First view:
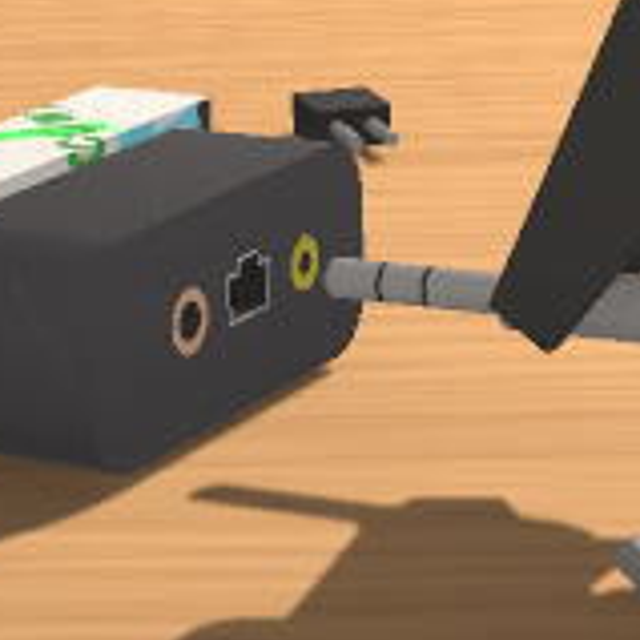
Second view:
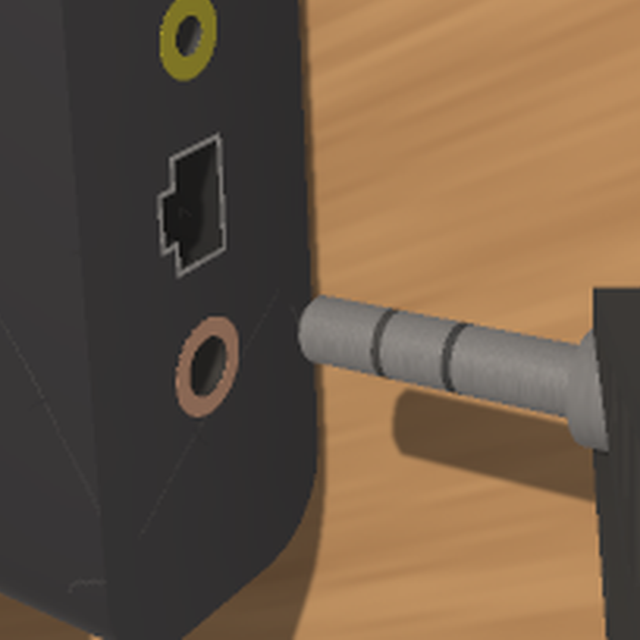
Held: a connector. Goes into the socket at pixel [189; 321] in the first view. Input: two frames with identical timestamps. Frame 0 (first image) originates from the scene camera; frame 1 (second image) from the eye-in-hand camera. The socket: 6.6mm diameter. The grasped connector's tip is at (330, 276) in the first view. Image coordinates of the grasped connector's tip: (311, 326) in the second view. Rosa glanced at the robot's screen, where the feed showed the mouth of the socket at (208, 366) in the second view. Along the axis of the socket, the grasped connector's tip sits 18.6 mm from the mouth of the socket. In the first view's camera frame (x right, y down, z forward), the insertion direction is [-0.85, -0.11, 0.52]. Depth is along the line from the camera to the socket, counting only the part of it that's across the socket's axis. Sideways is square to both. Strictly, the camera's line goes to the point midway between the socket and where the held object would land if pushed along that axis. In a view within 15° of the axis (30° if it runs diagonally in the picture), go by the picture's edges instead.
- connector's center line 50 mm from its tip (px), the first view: (635, 308)
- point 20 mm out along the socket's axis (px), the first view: (301, 336)
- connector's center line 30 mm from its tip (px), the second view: (593, 385)
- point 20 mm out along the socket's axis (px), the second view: (363, 415)
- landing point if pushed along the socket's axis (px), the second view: (163, 284)
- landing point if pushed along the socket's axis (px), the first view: (227, 263)
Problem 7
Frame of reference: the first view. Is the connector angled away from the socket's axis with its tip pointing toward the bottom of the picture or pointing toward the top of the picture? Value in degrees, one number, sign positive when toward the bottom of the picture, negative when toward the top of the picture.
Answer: 0.9
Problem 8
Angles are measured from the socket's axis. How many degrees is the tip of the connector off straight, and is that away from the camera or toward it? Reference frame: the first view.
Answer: 3.8°, toward the camera
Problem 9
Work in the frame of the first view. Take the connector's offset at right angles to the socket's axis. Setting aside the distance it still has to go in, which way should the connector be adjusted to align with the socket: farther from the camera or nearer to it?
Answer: Nearer
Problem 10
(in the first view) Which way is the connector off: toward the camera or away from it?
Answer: Away from the camera, 9.5 mm.
